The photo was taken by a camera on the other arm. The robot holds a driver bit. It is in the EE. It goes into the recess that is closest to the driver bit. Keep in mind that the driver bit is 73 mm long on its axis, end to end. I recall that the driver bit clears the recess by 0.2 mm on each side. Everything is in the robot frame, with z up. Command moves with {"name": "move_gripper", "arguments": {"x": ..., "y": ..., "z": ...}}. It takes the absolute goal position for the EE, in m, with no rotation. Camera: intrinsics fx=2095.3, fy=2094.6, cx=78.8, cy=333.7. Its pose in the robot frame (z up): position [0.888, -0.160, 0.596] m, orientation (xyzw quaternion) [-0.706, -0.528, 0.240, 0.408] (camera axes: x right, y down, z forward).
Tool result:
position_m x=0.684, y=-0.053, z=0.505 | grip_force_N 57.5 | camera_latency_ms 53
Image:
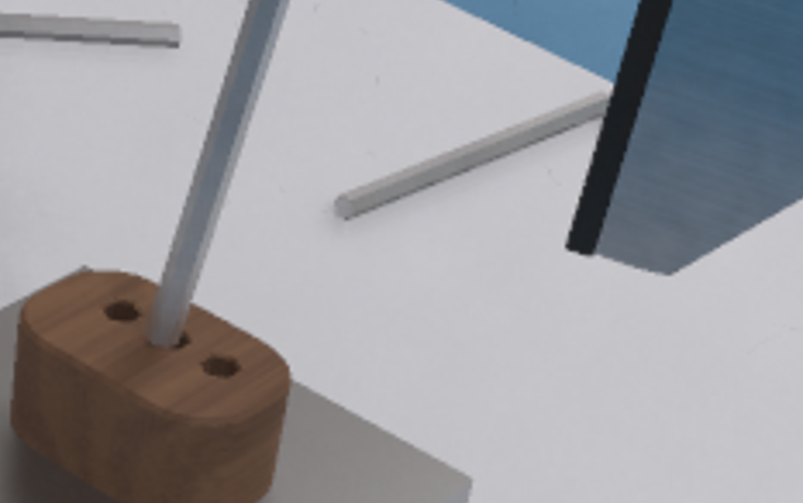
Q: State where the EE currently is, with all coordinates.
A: x=0.684, y=-0.053, z=0.505
